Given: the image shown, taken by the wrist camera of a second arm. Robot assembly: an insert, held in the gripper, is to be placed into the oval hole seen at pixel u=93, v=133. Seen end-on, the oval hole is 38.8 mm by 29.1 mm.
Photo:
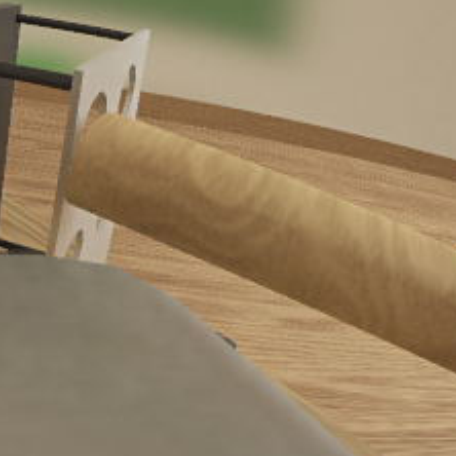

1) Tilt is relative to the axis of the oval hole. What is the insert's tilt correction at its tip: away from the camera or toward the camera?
The tip needs 8° toward the camera.
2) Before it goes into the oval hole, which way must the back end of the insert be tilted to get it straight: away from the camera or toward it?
The back end must be tilted 8° away from the camera.
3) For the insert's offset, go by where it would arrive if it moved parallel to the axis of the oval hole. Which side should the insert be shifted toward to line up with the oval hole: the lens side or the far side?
the far side
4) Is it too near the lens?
Yes
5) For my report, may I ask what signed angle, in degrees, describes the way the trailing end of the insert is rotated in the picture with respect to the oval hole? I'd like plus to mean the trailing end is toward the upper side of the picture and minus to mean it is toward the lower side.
-6°
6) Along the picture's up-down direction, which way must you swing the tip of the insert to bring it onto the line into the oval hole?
Downward
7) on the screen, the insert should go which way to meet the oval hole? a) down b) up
b
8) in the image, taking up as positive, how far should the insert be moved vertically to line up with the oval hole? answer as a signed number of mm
+7.7 mm
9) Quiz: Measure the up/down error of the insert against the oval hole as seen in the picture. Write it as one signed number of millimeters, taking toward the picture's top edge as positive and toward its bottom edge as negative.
-7.7 mm
